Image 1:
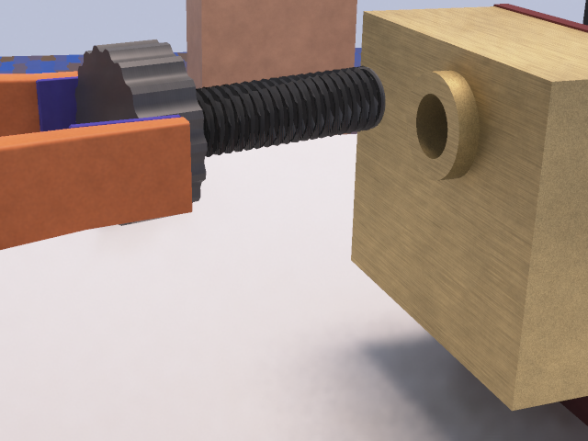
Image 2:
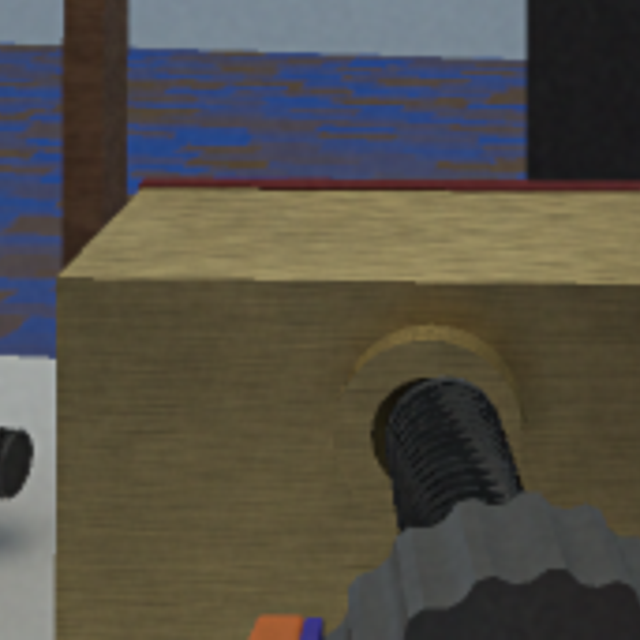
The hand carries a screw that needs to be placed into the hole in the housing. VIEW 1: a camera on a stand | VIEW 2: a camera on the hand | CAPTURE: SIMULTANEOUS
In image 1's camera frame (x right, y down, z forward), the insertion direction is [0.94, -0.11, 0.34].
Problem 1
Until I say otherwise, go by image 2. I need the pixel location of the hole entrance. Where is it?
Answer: (428, 435)
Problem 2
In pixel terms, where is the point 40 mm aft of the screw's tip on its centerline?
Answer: (485, 602)
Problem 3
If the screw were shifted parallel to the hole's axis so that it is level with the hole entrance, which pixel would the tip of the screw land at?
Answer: (453, 369)
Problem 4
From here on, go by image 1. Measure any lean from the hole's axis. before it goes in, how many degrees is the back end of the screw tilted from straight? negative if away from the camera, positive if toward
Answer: +11°
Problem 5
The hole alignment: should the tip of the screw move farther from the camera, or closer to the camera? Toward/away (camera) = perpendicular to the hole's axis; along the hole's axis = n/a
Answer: farther
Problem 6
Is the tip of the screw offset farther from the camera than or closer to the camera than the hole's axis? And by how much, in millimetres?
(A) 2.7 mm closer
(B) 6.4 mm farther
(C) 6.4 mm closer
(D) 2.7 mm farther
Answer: C
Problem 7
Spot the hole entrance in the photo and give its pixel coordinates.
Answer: (431, 126)
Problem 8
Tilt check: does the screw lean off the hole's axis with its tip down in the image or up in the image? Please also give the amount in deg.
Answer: up, 4°
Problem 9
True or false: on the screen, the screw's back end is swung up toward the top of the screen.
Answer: False
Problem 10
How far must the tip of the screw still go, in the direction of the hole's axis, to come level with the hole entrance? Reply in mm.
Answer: 20.6 mm
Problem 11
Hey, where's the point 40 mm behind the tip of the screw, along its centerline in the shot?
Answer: (224, 119)
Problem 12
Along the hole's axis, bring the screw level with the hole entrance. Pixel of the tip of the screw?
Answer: (441, 92)
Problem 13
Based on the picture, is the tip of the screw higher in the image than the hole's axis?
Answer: yes
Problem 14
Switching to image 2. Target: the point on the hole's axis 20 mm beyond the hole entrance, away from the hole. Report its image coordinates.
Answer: (414, 503)
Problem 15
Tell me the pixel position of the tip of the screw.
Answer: (442, 431)
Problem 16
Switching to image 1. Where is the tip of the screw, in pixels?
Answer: (367, 97)
